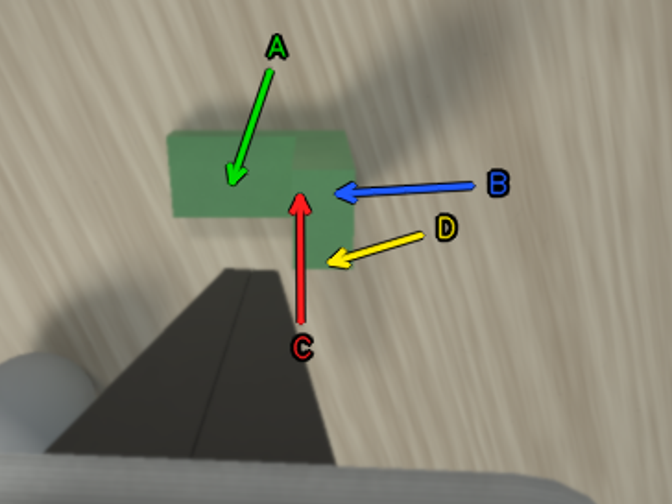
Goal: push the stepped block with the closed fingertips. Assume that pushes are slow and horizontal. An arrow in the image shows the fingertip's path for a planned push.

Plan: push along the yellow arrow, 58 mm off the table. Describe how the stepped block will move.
It slides, and turns clockwise by about 15° (seen from above).
